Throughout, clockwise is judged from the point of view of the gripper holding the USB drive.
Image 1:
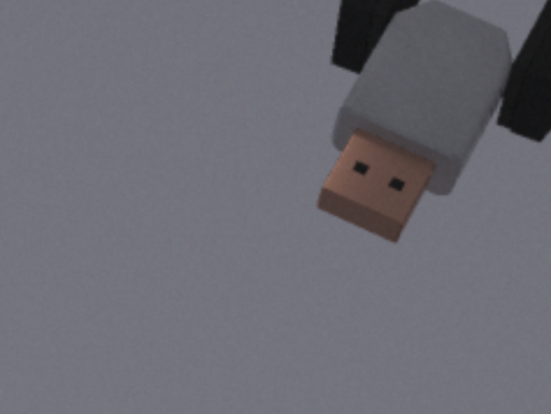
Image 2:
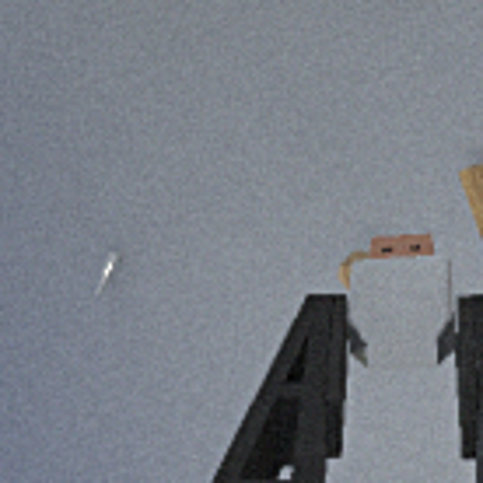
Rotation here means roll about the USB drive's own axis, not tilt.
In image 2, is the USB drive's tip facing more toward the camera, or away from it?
away
